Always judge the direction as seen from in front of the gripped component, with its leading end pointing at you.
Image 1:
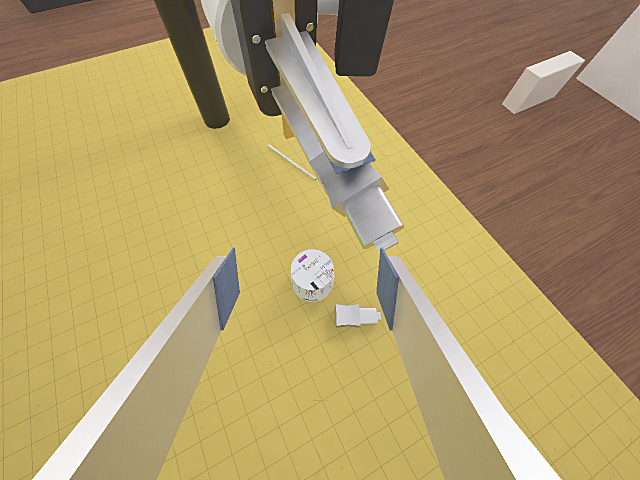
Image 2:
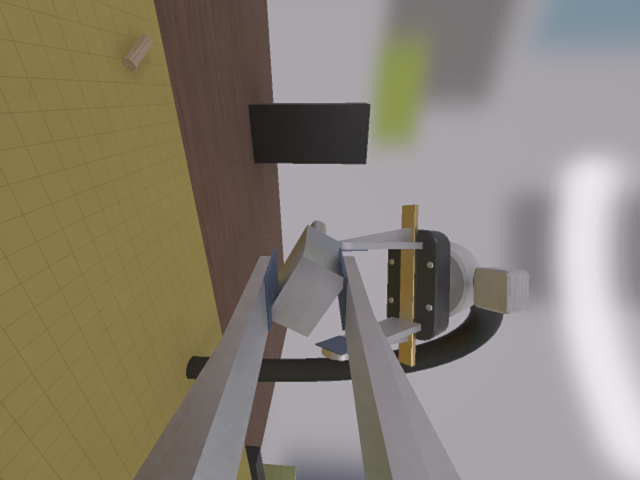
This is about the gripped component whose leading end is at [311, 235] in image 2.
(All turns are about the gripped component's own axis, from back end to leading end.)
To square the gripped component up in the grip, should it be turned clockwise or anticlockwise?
Clockwise
